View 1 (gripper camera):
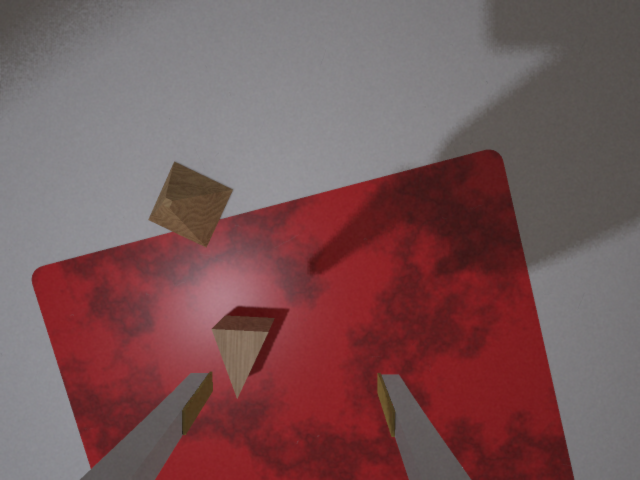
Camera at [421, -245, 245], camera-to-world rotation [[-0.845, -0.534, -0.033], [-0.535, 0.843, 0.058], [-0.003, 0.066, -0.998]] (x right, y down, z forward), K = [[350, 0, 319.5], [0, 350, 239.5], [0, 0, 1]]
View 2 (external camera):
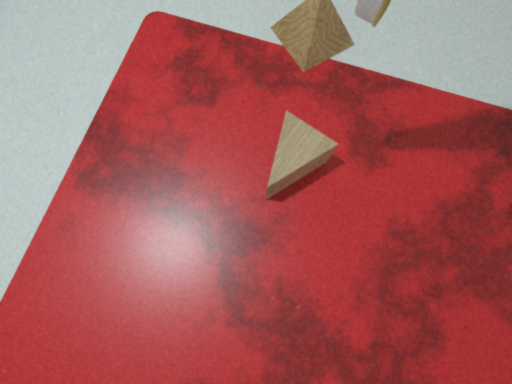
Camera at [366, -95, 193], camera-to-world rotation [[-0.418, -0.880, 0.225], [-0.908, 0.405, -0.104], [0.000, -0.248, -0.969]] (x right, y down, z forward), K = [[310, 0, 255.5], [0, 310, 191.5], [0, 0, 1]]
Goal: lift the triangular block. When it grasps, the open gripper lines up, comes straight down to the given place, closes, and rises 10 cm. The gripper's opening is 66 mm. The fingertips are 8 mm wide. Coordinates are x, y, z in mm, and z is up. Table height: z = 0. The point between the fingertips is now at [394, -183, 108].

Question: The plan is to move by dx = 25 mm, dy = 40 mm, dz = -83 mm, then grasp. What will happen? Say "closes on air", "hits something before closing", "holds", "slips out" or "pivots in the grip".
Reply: holds

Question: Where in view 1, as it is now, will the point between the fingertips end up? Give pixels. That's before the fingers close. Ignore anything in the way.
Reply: [238, 352]

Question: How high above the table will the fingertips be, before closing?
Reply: 26 mm
